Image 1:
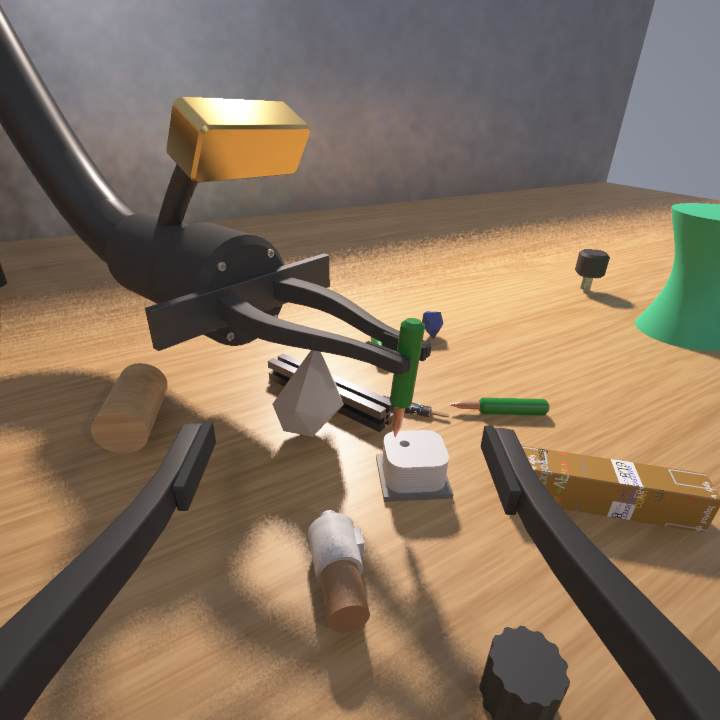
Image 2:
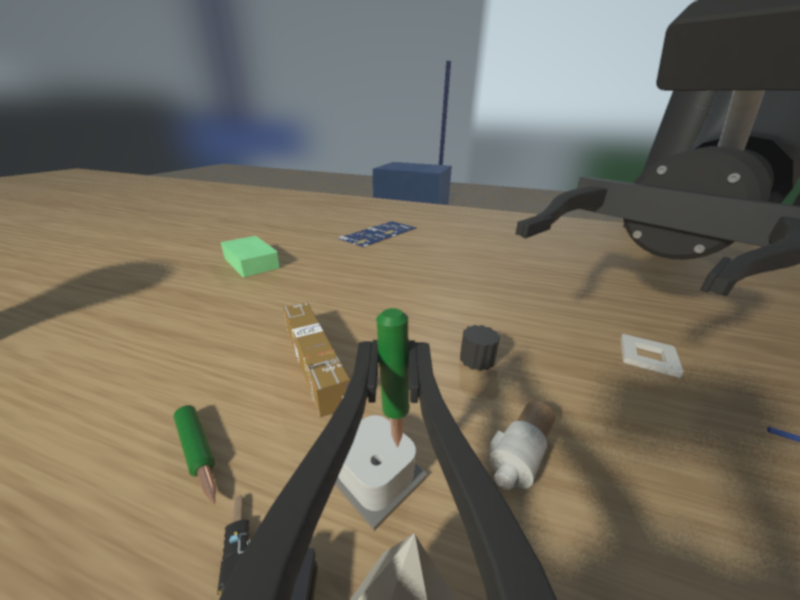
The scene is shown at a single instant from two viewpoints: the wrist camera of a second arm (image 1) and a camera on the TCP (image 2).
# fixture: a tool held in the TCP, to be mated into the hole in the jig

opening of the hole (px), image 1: [404, 443]
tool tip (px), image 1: [395, 436]
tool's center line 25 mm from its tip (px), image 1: [401, 394]
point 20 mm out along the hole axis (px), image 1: [407, 412]
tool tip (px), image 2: [397, 446]
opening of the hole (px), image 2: [376, 459]
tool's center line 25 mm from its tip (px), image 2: [395, 401]
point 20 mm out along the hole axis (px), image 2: [376, 428]
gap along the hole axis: 9.5 mm
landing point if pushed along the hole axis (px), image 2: [397, 461]
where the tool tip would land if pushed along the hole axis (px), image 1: [393, 451]
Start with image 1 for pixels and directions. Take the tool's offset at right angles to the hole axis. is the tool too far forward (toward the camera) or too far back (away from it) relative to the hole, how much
too far forward, 7.1 mm
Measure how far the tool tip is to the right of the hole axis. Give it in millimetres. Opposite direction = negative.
-5.2
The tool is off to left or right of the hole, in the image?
Left
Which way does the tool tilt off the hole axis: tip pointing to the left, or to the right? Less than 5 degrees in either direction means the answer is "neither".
neither
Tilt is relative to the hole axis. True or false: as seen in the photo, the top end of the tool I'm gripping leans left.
False
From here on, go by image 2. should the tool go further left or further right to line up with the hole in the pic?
further left
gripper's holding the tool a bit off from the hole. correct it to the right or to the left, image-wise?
to the left
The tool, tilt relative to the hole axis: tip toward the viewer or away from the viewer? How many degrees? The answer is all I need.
3 degrees toward
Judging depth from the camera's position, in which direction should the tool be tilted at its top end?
Toward the camera's position
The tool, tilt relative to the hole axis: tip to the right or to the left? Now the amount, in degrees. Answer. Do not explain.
3 degrees right
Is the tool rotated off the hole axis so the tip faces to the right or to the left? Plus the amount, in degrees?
3 degrees right
